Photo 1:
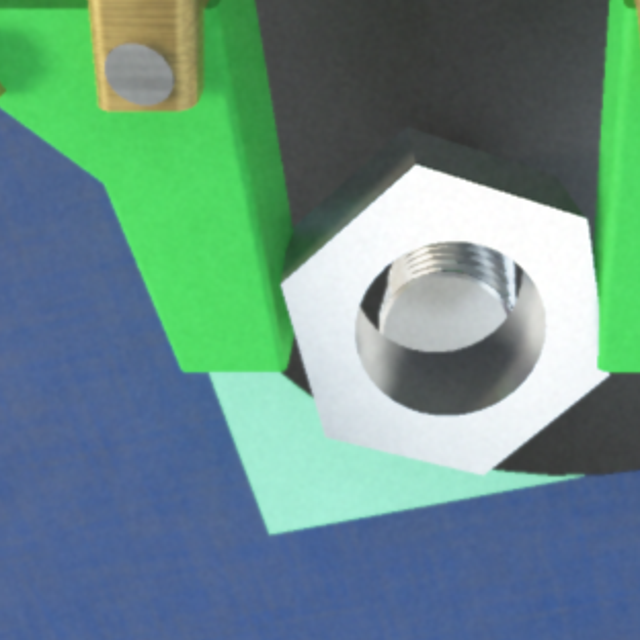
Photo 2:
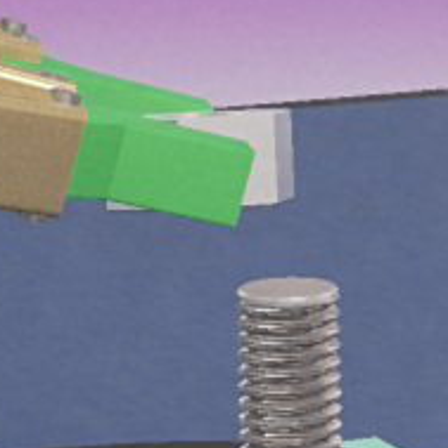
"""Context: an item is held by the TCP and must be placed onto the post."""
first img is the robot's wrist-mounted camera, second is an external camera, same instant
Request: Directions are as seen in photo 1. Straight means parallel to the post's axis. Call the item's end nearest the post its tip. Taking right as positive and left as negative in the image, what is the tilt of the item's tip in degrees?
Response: -7°
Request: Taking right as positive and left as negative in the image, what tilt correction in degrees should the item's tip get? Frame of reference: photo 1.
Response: 7°
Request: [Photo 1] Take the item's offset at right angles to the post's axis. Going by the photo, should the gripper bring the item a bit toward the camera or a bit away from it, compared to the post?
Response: A bit away from the camera, 12.7 mm.
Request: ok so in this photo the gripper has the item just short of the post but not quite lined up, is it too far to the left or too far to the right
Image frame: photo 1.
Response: too far to the left
